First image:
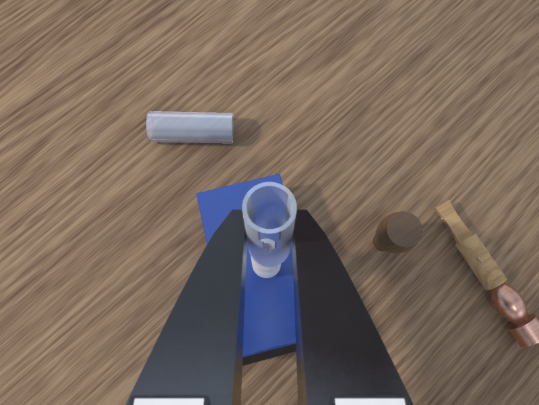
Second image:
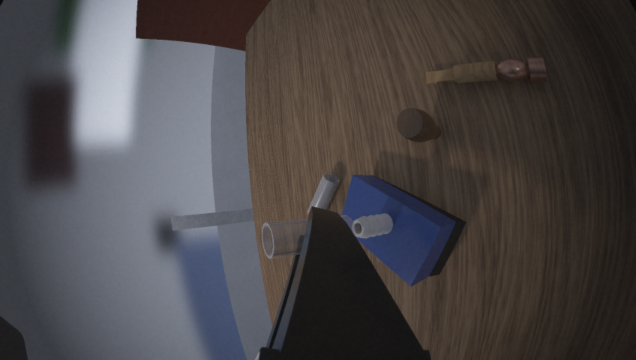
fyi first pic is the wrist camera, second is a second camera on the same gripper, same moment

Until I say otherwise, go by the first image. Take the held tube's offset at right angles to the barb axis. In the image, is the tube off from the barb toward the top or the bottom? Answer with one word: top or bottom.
bottom
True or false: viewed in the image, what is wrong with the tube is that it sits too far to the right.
True
